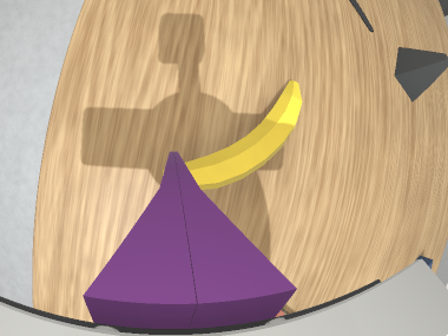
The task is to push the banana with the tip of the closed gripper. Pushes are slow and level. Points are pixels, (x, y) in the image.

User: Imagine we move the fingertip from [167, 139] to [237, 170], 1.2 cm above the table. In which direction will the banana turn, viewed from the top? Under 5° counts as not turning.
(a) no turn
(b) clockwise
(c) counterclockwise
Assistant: c
